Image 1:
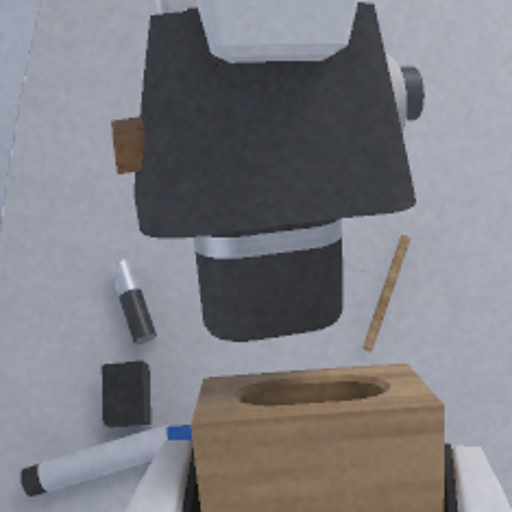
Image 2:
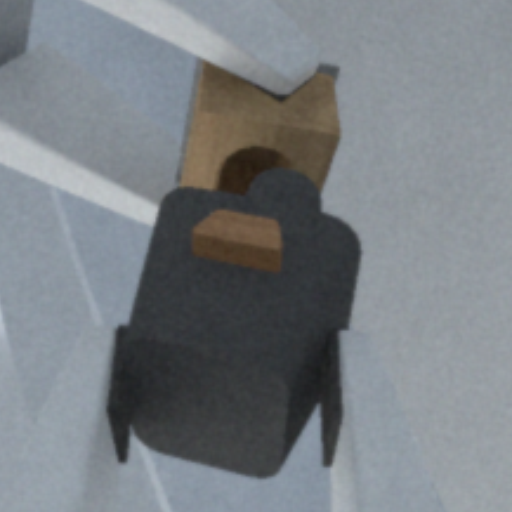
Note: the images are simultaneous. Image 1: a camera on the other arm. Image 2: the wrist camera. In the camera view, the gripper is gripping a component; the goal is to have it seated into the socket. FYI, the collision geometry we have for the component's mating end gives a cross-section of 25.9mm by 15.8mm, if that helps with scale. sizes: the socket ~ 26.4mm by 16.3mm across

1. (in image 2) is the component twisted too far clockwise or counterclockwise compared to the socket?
counterclockwise
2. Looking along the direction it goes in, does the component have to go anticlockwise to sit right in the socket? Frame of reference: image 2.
No
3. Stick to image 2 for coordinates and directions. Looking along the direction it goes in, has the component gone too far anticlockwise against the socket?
Yes
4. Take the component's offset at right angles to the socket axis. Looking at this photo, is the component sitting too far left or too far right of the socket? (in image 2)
It's sitting too far right.
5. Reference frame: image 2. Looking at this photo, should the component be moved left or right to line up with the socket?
It should be moved left.
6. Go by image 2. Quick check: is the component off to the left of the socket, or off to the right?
It's off to the right.
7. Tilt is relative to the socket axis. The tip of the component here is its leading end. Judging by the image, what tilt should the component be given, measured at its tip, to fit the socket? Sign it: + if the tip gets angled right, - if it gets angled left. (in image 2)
-15.4°
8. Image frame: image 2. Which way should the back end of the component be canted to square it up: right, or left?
It should be canted right.
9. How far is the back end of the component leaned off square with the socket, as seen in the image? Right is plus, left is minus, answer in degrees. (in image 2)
-15.4°
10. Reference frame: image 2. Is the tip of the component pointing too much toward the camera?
No
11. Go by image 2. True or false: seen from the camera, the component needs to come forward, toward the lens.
False
